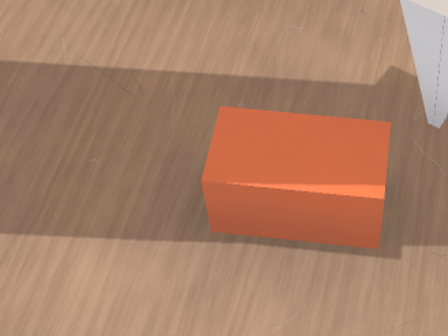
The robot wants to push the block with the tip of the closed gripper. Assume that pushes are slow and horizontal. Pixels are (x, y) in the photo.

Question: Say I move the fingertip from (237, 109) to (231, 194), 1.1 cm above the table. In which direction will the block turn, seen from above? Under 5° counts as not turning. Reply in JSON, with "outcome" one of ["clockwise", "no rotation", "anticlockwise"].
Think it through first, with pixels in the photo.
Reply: In the photo, it goes mostly down.
The center of mass is at (299, 177). Projected to the push's height, it's at (299, 188).
The push's line passes left of the center of mass.
Pushing down, left of the center of mass, turns it counterclockwise.
Answer: {"outcome": "anticlockwise"}
